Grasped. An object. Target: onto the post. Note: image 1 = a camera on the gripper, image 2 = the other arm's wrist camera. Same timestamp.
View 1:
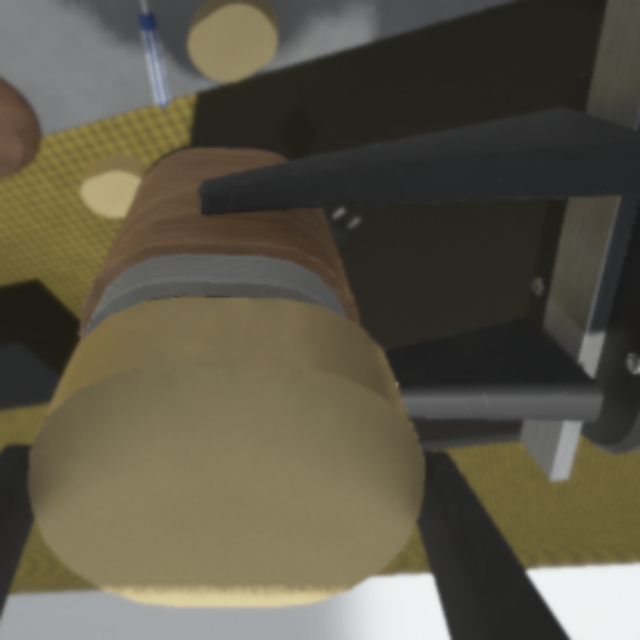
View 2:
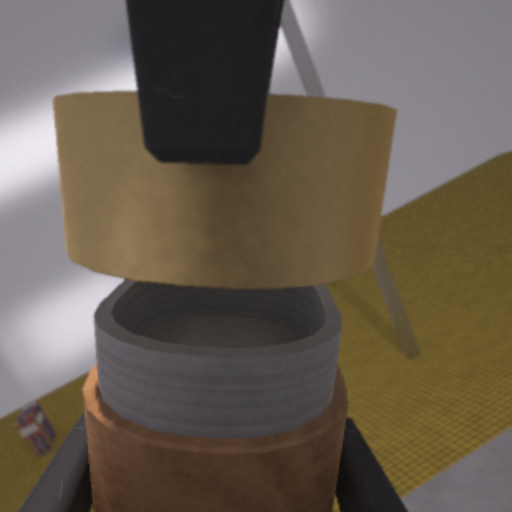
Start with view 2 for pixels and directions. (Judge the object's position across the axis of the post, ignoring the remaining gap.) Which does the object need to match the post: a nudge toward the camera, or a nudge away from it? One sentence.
It needs a nudge away from the camera.
